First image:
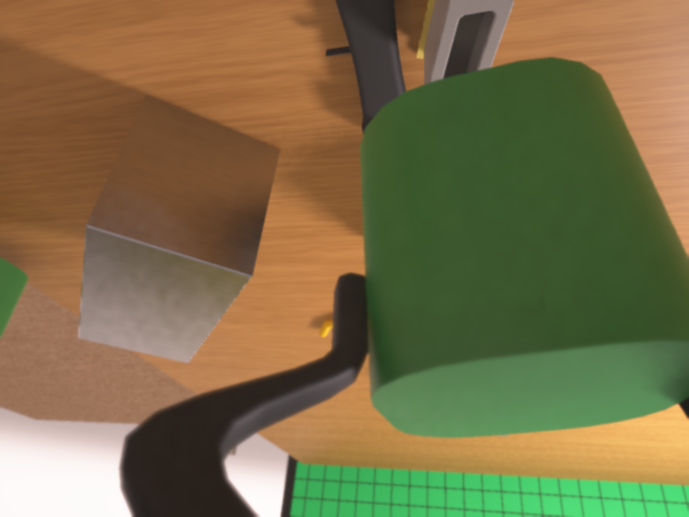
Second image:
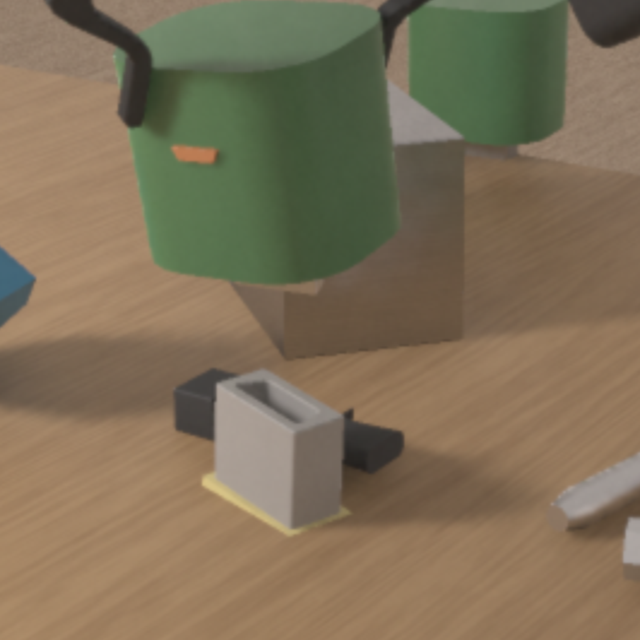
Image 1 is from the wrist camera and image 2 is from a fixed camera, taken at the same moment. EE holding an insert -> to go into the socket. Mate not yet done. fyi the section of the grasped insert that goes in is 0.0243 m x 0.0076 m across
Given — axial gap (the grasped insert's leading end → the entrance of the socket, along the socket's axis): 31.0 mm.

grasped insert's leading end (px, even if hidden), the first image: (472, 131)
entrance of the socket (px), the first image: (465, 56)
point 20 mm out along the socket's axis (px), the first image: (470, 101)
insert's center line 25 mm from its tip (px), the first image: (492, 219)
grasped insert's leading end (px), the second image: (282, 283)
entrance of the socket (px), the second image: (279, 399)
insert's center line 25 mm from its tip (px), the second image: (268, 187)
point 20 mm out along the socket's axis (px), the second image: (281, 325)
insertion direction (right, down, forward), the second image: [-0.01, 0.94, 0.35]
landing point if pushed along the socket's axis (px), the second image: (279, 398)
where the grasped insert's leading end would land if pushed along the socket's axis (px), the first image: (464, 57)
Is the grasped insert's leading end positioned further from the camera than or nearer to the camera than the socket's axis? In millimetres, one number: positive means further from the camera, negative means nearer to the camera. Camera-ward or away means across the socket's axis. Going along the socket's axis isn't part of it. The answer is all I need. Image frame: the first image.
0
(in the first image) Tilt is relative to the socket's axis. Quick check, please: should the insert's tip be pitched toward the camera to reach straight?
No
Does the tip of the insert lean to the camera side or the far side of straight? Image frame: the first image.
It leans to the camera side, by 8°.
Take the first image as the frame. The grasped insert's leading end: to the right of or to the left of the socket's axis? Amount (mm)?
0 mm
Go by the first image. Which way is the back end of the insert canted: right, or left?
It's canted right.
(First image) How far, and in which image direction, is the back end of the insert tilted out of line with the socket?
5° to the right
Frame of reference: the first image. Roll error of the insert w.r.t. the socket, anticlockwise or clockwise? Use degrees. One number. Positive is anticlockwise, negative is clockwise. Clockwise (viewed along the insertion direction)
20
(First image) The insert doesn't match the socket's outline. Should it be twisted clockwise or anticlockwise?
clockwise
